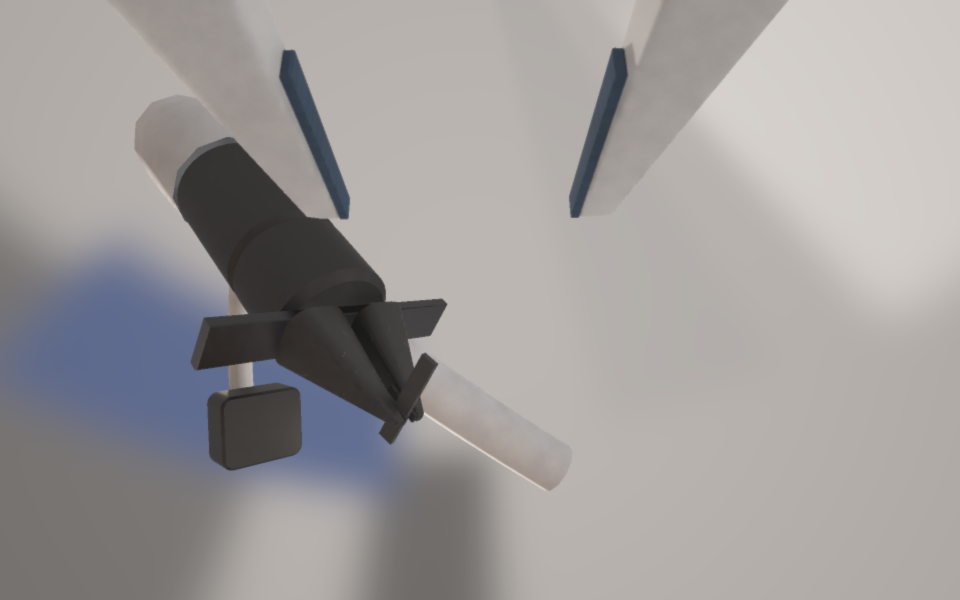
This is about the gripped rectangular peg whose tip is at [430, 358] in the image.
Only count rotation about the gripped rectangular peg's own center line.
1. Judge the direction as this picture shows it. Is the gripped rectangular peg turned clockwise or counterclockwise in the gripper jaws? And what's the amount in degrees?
counterclockwise, 13°
